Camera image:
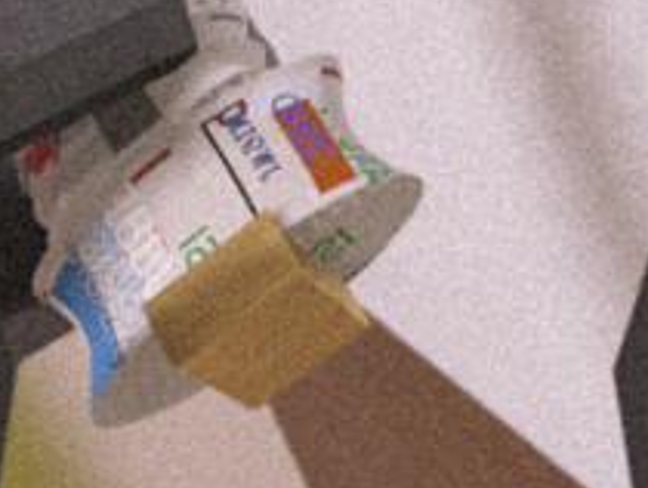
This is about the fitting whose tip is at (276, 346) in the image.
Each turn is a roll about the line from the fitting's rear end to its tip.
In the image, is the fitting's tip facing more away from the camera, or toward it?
toward

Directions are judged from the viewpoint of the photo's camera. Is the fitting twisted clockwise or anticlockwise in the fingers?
anticlockwise
